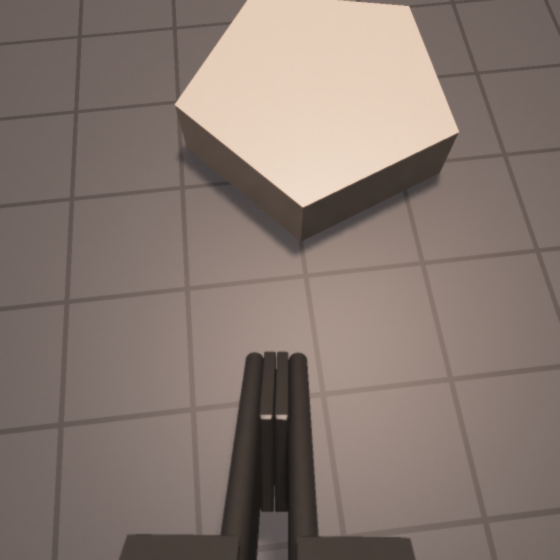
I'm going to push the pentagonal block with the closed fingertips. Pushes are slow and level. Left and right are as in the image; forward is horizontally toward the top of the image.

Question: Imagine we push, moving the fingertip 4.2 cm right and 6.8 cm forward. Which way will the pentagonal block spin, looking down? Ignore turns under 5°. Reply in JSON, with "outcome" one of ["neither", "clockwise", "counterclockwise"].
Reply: {"outcome": "counterclockwise"}
